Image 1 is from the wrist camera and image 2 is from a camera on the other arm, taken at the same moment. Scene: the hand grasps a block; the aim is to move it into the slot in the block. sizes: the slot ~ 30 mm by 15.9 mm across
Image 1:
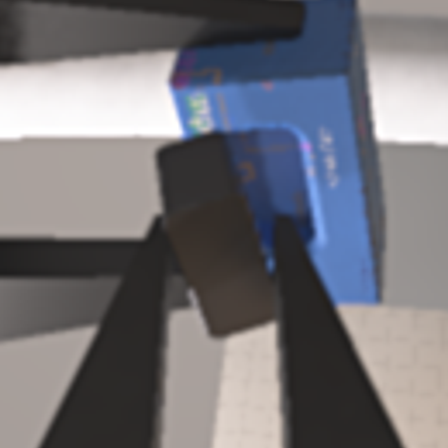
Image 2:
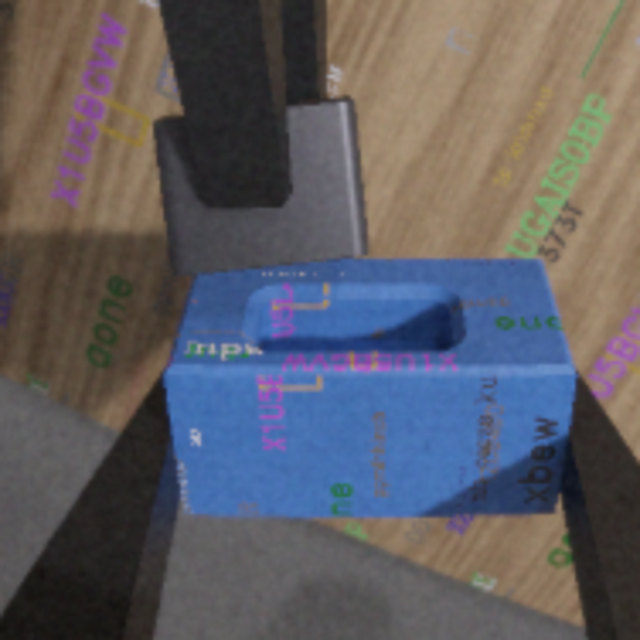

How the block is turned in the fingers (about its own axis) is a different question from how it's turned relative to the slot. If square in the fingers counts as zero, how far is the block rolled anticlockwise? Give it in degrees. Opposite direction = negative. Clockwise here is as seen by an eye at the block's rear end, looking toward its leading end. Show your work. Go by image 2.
Across its leading end, its midline runs from x=175, y=268 to x=367, y=247
Square in the fingers, that would run from x=181, y=262 to x=366, y=252
So it's rolled about 16° anticlockwise
So: 16

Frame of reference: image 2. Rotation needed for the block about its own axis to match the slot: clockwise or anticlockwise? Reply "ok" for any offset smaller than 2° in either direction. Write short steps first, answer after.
Across its leading end, its midline runs from x=175, y=268 to x=367, y=247
Matched to the slot, that would run from x=176, y=266 to x=368, y=248
So it's rolled about 5° anticlockwise
So: Clockwise

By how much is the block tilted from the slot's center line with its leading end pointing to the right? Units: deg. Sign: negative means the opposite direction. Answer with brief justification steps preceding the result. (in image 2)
Leading end at x=271, y=257
10 mm back along its center line: x=263, y=187
If it were straight, that would be at x=267, y=193
The difference has a component of 5.5 px to the left
At about 7.28 px/mm, that's 5.5 / 7.28 = 0.8 mm
Its rear end leans asin(0.8 / 10) = 5° that way, so its leading end points to the right
So: 5

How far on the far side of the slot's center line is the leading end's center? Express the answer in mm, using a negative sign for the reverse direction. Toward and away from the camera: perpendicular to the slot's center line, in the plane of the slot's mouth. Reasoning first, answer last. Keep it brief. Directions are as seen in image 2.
Image 2: leading end at x=271, y=257, slot at x=354, y=316
Image 1: leading end at x=210, y=200, slot at x=267, y=196
Let g be the gap along the axis, d the offset away from image 2's camera, and s the offset to the right in image 2
s ≈ -11.9 mm
In image 2 it looks 8.4 mm out along the axis: 0.84 g + 0.54 d + 0.02 s = 8.4
In image 1 it looks -9.8 mm across the axis (right is positive): 0.93 d + 0.35 s = -9.8
Solving: g = 14.2 mm, d = -6.1 mm
So: -6.1

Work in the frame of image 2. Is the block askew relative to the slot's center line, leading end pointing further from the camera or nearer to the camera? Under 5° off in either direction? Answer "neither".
Nearer

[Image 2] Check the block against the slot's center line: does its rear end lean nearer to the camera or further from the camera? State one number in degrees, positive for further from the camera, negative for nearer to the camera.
18
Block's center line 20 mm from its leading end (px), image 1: x=224, y=266
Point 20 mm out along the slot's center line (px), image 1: x=254, y=268
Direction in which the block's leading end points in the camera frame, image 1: [-0.11, -0.47, 0.87]
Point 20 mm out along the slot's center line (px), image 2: x=353, y=198
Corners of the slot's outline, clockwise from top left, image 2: x=261, y=289, x=448, y=289, x=456, y=345, x=251, y=345
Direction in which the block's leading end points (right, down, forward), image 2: [0.09, 0.98, 0.19]
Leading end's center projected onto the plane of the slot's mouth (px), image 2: x=275, y=341
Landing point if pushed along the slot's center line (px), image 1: x=222, y=151

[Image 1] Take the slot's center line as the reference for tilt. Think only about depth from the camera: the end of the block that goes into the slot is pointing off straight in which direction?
Away from the camera

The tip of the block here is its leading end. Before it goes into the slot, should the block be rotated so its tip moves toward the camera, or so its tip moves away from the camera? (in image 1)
It should be rotated so its tip moves toward the camera.
